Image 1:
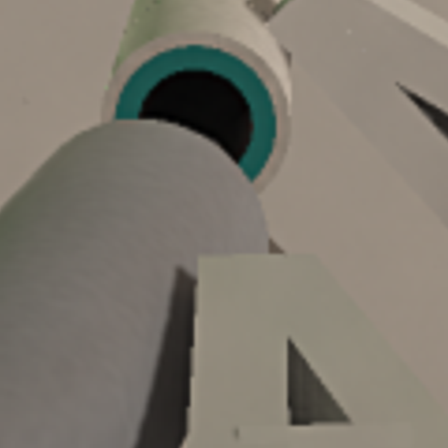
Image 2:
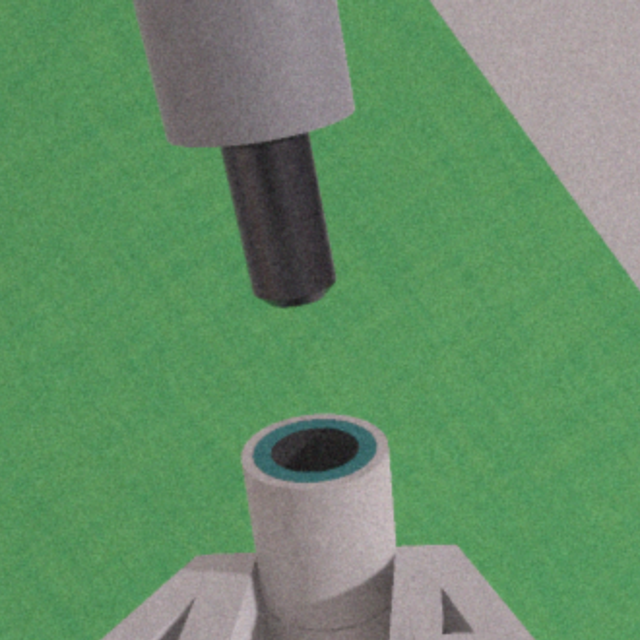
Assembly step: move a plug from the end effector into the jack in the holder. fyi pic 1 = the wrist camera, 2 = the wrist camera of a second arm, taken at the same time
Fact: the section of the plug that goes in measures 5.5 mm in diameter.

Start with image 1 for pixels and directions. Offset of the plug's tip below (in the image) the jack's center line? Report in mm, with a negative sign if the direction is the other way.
0.0
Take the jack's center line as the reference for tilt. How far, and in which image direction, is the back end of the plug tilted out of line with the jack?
8.0° to the left
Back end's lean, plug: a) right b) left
b
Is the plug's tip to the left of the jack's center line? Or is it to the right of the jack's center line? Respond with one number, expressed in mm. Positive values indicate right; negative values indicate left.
0.0
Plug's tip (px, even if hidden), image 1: (187, 181)
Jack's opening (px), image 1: (195, 125)
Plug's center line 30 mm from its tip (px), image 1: (46, 380)
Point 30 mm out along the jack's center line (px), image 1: (169, 293)
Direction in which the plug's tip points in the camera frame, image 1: [0.14, -0.31, 0.94]
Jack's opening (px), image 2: (315, 449)
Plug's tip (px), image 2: (297, 297)
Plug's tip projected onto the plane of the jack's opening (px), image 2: (315, 450)
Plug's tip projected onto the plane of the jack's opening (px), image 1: (195, 125)
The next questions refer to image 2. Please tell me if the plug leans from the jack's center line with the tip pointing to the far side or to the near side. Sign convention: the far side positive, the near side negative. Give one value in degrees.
-6.3
